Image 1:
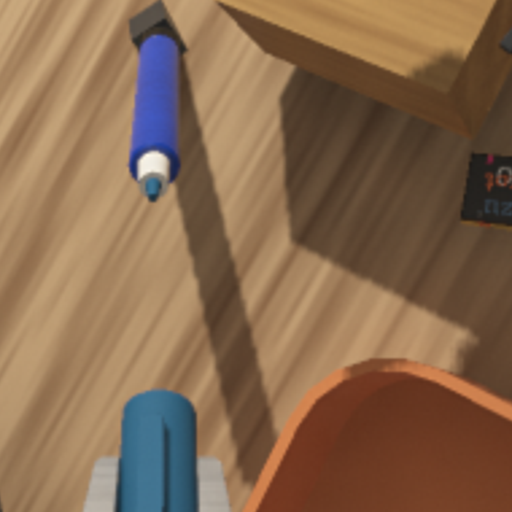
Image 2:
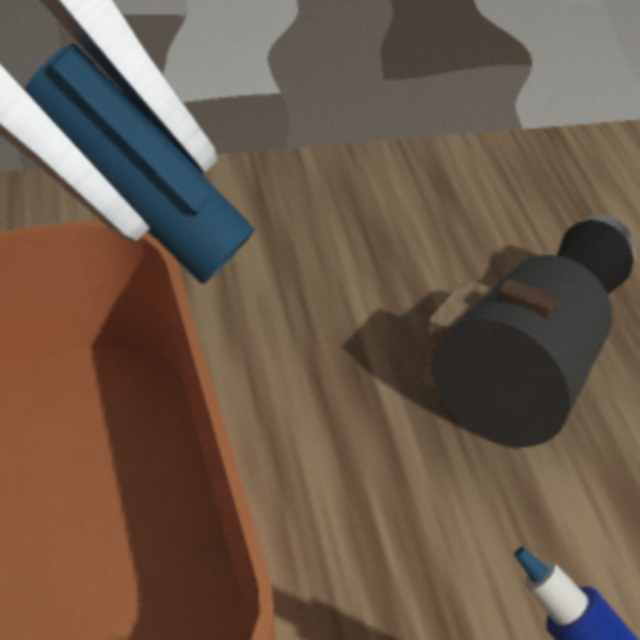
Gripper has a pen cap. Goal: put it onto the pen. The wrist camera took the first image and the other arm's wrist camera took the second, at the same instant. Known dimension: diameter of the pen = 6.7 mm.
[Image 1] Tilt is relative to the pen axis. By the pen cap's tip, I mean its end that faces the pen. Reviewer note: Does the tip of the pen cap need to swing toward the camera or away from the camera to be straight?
The tip needs to swing 11° away from the camera.
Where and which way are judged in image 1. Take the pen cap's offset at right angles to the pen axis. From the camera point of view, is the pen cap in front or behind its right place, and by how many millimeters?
Behind, 3.2 mm
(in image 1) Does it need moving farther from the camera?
No.
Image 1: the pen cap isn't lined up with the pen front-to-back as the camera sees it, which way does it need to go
forward, toward the camera
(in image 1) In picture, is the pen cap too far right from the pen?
Yes
